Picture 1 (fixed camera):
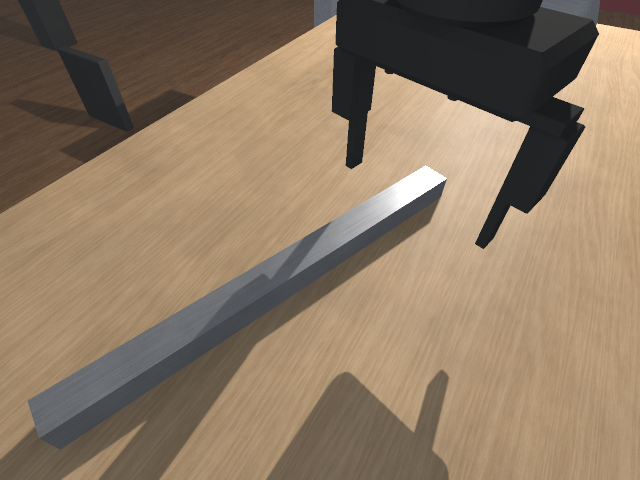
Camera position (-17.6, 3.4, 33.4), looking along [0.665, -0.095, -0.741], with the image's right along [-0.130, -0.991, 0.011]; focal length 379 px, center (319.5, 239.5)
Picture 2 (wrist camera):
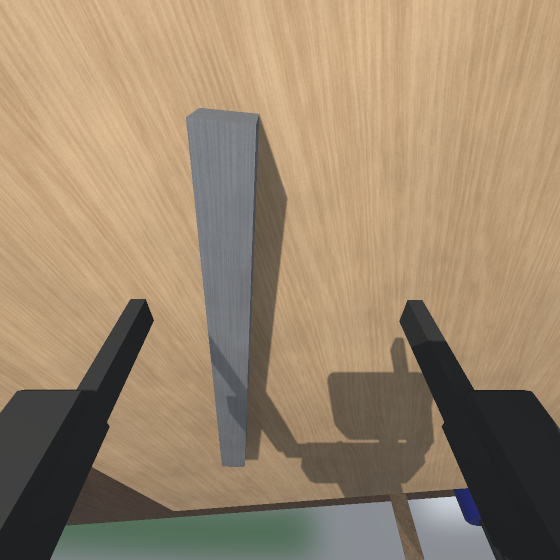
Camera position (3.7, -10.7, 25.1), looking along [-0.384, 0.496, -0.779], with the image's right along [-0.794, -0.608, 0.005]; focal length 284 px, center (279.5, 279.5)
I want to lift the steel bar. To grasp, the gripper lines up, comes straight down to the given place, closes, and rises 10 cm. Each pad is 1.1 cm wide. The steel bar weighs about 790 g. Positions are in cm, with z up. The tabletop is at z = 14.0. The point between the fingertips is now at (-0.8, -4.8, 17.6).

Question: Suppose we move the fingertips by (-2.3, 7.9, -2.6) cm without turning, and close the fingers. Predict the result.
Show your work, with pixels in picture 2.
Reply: Open fingertips: (152, 368) and (305, 368)
Their height above the table: 1.0 cm
Way in: clear.
The fingers overlap it by 0.8 cm from their tips.
Width at the pads: 2.1 cm
Once gripped, the pads press on it about 5° from head-on.
Weight: about 790 g
Center of mass: (232, 369), 0.3 cm horizontally from the middle of where it's gripped
The pads can hold that.
Answer: It's held firmly, and lifts cleanly.

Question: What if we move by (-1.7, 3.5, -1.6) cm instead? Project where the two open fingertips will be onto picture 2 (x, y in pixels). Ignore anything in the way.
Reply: (167, 339) and (354, 339)

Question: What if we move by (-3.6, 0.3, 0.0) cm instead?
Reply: (232, 348) and (450, 348)
